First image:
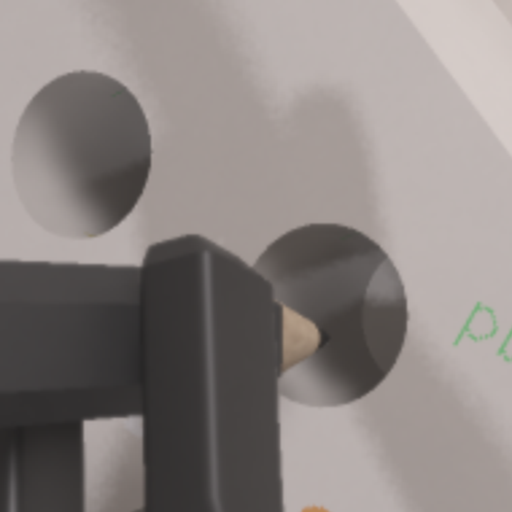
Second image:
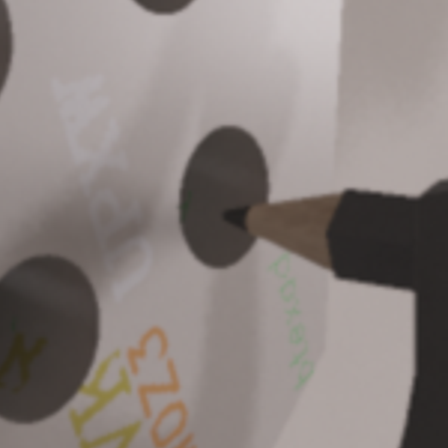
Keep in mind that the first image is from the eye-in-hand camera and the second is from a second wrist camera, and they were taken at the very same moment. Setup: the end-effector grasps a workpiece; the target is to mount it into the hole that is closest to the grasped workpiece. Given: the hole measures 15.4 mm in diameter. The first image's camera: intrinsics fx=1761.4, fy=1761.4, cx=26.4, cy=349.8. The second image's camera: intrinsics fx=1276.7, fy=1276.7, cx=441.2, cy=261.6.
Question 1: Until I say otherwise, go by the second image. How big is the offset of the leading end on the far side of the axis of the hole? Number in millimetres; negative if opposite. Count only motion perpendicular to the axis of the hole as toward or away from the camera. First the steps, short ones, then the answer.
The second image: leading end at [224, 215], hole at [226, 197]
The first image: leading end at [323, 337], hole at [321, 315]
Let g be the gap along the axis, d the offset away from the second image's camera, and s the offset downward in the second image
s ≈ 1.9 mm
In the second image it looks 0.1 mm out along the axis: 0.79 g + 0.61 d - 0.01 s = 0.1
In the first image it looks -0.2 mm out along the axis: 0.44 g - 0.8 d - 0.41 s = -0.2
Solving: g = 0.5 mm, d = -0.4 mm
Answer: -0.4
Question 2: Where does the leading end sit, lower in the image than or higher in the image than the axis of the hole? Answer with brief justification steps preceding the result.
Leading end at [224, 215], hole at [226, 197]
Gap along the axis ≈ 0.5 mm
Pushed straight in, it lands at [221, 214]
Its miss has a component of 17.8 px down in the image
Scale that way ≈ 9.43 px/mm
Offset = 17.8 / 9.43 = 1.9 mm
Answer: Lower
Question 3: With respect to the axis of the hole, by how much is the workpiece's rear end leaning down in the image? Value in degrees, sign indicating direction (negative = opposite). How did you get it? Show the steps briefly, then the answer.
Leading end at [224, 215]
20 mm back along its center line: [386, 238]
If it were straight, that would be at [386, 238]
The difference has a component of 0.1 px down in the image
At about 10.15 px/mm, that's 0.1 / 10.15 = 0.0 mm
Its rear end leans asin(0.0 / 20) = 0° that way
Answer: 0
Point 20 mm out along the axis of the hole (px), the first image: [201, 314]
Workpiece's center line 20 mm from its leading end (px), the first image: [203, 340]
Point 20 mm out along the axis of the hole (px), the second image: [387, 219]
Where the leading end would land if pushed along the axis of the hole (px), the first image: [326, 337]
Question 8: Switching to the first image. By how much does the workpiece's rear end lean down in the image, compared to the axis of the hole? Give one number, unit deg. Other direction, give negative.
0
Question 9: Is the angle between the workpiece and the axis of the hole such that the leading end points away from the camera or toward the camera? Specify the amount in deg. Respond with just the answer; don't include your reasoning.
0 deg
